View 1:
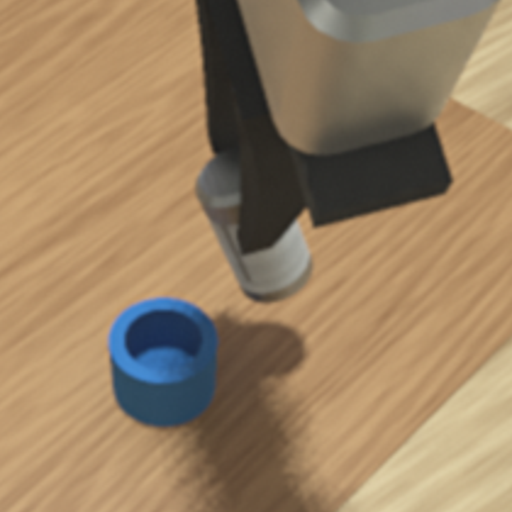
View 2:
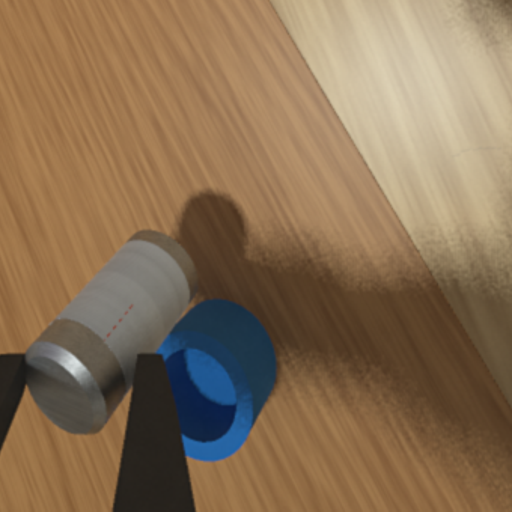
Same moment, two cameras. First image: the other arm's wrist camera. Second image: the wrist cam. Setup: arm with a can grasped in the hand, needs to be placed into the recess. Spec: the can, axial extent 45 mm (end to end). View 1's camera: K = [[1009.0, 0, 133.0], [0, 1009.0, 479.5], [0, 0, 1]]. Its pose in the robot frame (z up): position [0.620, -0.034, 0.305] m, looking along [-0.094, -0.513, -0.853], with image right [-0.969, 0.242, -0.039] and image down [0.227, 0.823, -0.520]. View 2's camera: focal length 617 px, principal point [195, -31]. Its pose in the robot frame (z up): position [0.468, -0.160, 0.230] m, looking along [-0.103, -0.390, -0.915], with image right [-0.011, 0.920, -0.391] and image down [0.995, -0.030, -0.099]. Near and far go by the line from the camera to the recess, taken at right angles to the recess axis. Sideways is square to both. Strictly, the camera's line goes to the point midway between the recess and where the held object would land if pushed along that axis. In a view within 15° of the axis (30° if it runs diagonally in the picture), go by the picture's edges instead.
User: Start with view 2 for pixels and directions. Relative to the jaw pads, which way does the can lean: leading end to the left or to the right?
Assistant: Right
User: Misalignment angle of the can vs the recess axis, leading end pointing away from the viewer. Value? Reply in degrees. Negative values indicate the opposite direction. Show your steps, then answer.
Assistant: If it were straight, the can would be seen about 32° from end-on
It's seen about 51° from end-on
Its tail end leans 51 - 32 = 19° away from the viewer, so its leading end points toward the viewer
So: -19
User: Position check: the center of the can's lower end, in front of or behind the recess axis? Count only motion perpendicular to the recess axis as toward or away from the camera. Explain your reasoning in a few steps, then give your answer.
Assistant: View 2: leading end at [165, 262], recess at [195, 394]
View 1: leading end at [278, 278], recess at [162, 339]
Let g be the gap along the axis, d the offset away from view 2's camera, and s the offset to the right in view 2
s ≈ -30.3 mm
In view 2 it looks -17.2 mm out along the axis: 0.59 g + 0.8 d + 0.1 s = -17.2
In view 1 it looks 36.6 mm across the axis (right is positive): -0.88 d - 0.47 s = 36.6
Solving: g = 10.4 mm, d = -25.4 mm
So: In front
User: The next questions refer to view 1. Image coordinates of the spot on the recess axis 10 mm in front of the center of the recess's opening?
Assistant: [162, 318]
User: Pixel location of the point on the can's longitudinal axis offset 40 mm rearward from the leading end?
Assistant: [237, 184]
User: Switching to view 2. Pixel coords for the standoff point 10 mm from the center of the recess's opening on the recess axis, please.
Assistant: [181, 414]
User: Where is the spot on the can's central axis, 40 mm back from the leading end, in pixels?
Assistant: [73, 376]
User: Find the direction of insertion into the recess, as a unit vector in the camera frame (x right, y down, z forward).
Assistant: [0.39, 0.10, 0.91]
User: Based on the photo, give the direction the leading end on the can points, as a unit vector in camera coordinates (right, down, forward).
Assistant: [0.48, -0.25, 0.84]
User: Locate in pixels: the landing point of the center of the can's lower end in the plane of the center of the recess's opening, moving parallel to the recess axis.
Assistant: [180, 251]
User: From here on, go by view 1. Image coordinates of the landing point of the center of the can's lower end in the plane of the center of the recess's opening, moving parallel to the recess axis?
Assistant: [275, 300]
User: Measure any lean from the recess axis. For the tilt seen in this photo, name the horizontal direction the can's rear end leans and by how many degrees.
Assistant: Left, 21°
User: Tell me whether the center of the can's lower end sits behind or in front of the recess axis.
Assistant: Behind
